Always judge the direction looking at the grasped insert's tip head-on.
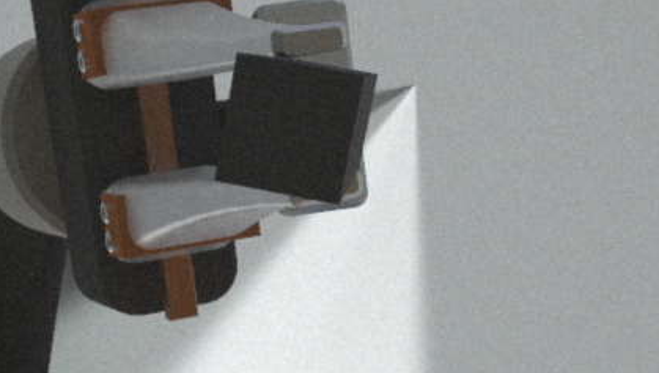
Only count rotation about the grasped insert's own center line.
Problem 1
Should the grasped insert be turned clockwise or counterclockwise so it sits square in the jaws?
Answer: counterclockwise

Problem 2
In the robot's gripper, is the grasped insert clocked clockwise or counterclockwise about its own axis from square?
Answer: clockwise
